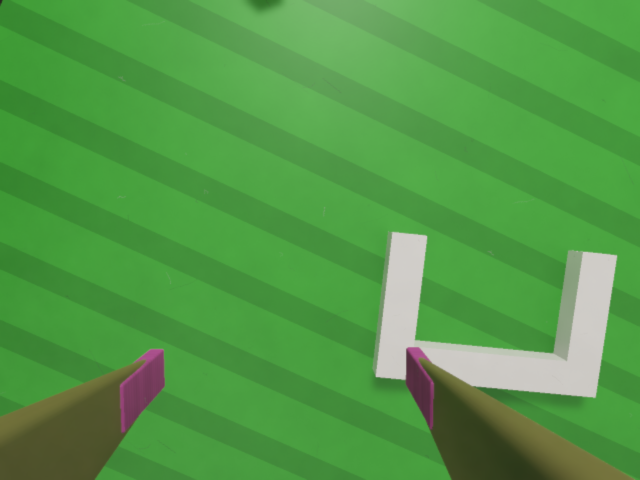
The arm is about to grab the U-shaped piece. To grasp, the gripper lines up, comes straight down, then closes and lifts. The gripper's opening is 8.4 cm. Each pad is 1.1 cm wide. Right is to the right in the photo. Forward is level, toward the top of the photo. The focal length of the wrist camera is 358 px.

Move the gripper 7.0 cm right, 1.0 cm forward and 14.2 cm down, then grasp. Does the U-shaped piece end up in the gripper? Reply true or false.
true
